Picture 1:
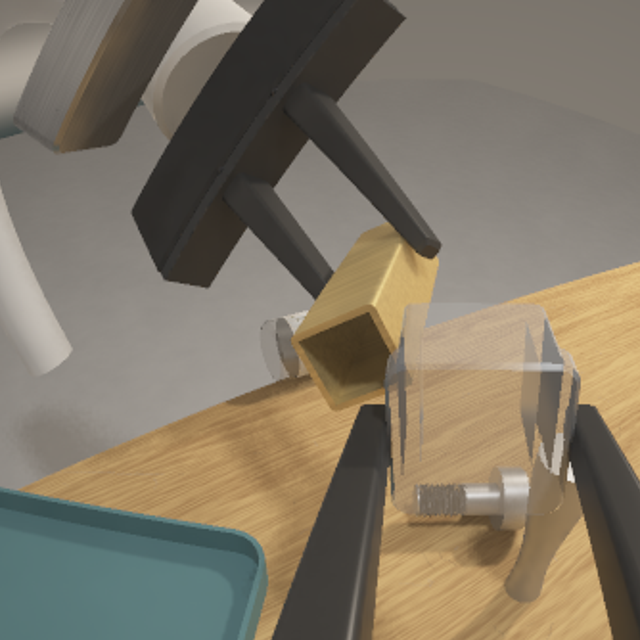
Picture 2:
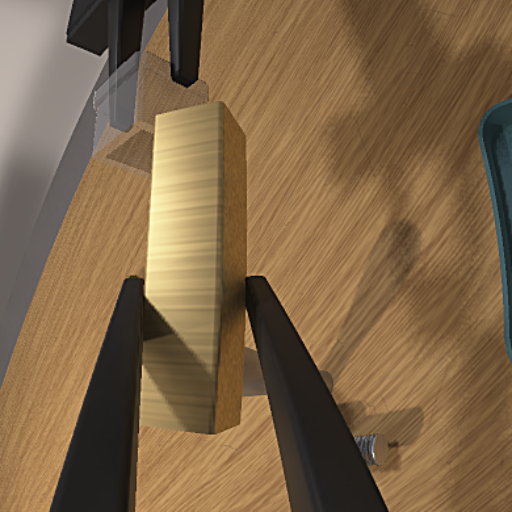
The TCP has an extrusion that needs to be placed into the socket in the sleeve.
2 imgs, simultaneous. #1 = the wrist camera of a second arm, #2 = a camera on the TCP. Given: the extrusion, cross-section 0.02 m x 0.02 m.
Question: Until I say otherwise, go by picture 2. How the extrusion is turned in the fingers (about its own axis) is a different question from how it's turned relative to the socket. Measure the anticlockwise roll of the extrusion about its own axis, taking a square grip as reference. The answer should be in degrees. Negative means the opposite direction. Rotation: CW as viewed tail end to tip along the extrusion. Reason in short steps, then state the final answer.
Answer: Across its tip, its midline runs from [169, 132] to [235, 120]
Square in the fingers, that would run from [165, 124] to [237, 128]
So it's rolled about 27° anticlockwise
So: 27
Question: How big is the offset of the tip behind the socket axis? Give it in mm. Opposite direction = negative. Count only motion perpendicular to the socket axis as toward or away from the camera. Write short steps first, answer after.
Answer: Picture 2: tip at [201, 126], socket at [148, 154]
Picture 1: tip at [351, 360], socket at [473, 366]
Let g be the gap along the axis, d the offset away from picture 2's camera, and s the offset to the right in picture 2
s ≈ 15.8 mm
In picture 2 it looks -8.6 mm out along the axis: 0.86 g + 0.52 d - 0.03 s = -8.6
In picture 1 it looks 4.0 mm out along the axis: 0.47 g - 0.64 d - 0.61 s = 4.0
Solving: g = 2.4 mm, d = -19.6 mm
So: -19.6
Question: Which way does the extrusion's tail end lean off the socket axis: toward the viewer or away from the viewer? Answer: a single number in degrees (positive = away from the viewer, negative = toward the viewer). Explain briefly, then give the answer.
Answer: If it were straight, the extrusion would be seen about 55° from end-on
It's seen about 58° from end-on
Its tail end leans 58 - 55 = 3° away from the viewer, so its tip points toward the viewer
So: 3
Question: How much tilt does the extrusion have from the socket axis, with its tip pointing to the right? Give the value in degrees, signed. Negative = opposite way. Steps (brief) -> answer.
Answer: Tip at [201, 126]
50 mm back along its center line: [196, 304]
If it were straight, that would be at [206, 302]
The difference has a component of 8.5 px to the left
At about 4.11 px/mm, that's 8.5 / 4.11 = 2.1 mm
Its tail end leans asin(2.1 / 50) = 2° that way, so its tip points to the right
So: 2
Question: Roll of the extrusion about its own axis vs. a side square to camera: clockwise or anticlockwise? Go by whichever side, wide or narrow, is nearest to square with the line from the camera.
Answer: anticlockwise
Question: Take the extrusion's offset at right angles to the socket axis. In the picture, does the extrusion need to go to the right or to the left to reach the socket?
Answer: It needs to go to the left.
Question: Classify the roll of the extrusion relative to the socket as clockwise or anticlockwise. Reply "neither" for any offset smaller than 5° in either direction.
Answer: clockwise
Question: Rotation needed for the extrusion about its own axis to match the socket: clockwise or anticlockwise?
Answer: anticlockwise
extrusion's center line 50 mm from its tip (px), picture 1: [386, 279]
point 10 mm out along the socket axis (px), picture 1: [470, 344]
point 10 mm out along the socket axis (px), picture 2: [148, 181]
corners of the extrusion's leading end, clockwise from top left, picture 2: [152, 115], [222, 100], [247, 137], [184, 148]
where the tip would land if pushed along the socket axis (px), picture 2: [201, 119]
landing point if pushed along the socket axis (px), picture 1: [350, 365]
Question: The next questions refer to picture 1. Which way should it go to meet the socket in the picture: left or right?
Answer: Right
